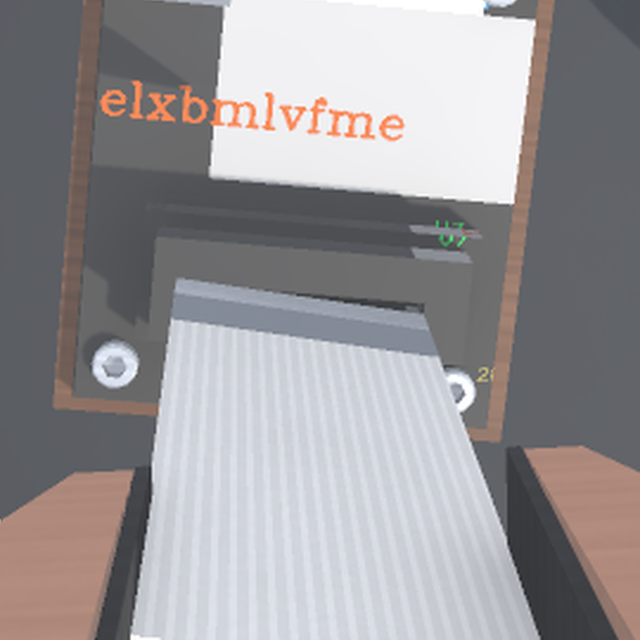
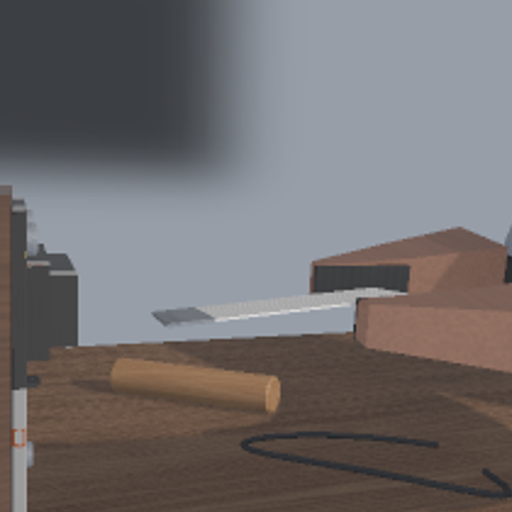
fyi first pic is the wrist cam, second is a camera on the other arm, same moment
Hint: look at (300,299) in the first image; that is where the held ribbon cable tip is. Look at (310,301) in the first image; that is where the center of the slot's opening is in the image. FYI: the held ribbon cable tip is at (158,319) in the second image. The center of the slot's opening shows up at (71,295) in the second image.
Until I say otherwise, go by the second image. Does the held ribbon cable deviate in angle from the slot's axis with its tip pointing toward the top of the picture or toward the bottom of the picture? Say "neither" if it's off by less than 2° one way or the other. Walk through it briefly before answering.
Tip at (158,319)
50 mm back along its center line: (372,294)
If it were straight, that would be at (370,313)
The difference has a component of 18.6 px toward the top of the picture
At about 4.27 px/mm, that's 18.6 / 4.27 = 4.4 mm
Its tail end leans asin(4.4 / 50) = 5° that way, so its tip points toward the bottom of the picture
So: Down

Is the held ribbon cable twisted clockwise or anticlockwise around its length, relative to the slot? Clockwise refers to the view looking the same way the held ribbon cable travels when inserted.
Clockwise

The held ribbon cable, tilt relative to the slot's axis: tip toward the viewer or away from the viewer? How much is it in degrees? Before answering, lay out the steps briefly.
Tip at (158,319)
50 mm back along its center line: (372,294)
If it were straight, that would be at (370,313)
The difference has a component of 3.8 px toward the viewer
At about 1.7 px/mm, that's 3.8 / 1.7 = 2.2 mm
Its tail end leans asin(2.2 / 50) = 3° that way, so its tip points away from the viewer
So: Away, 3°

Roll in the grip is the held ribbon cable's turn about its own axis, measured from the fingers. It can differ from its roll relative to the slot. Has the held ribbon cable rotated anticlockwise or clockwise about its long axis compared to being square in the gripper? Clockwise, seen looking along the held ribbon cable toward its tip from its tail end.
Clockwise

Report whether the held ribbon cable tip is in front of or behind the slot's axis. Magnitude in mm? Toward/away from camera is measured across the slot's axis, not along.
Behind, 3.4 mm

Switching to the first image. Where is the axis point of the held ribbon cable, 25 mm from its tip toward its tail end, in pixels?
(316,417)

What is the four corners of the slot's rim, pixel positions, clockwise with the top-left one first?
(199,286), (422,304), (421,317), (198,298)

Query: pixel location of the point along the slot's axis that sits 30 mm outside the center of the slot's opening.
(323,398)

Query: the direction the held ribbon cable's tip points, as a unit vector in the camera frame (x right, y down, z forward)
[-0.06, -0.21, 0.97]

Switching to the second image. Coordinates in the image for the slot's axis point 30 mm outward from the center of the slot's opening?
(213,292)

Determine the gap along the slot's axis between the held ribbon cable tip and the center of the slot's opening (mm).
18.6 mm

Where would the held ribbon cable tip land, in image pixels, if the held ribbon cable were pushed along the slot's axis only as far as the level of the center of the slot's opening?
(70,322)

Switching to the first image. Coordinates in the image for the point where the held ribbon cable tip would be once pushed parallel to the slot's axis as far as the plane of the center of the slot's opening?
(295,252)

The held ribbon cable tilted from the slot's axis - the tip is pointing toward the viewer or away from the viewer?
Toward

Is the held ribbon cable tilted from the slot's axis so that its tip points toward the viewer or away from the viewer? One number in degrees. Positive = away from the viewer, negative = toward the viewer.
-6
